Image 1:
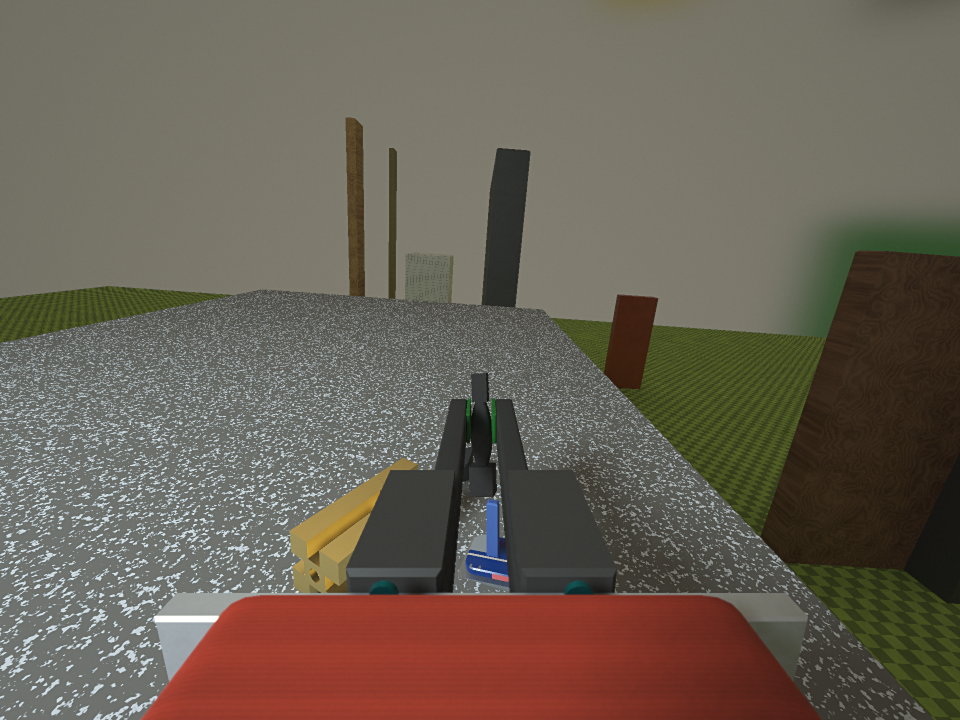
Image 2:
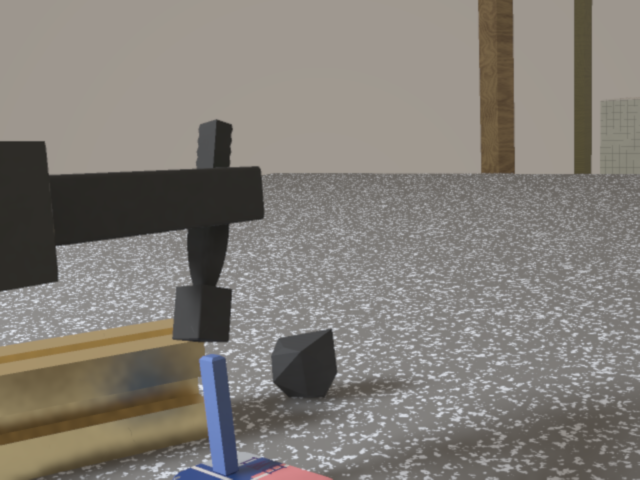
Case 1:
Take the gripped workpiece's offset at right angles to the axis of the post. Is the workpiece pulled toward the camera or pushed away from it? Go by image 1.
pushed

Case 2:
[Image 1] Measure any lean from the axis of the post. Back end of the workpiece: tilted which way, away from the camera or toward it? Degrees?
Away from the camera, 18°

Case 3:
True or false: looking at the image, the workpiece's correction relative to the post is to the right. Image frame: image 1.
True
